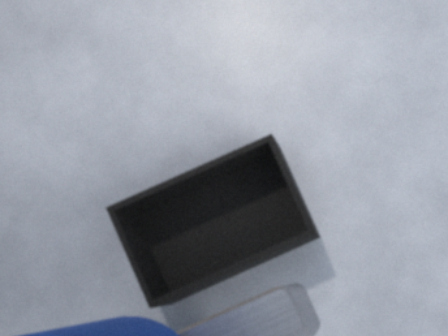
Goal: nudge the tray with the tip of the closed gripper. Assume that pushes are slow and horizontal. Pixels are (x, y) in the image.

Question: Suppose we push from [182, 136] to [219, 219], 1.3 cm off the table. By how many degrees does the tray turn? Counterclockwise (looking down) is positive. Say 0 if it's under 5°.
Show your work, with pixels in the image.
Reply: In the image, it goes mostly down.
The center of mass is at [220, 223].
The push's line passes through the center of mass.
Pushing down, through the center of mass, slides it with almost no turn.
Answer: 0
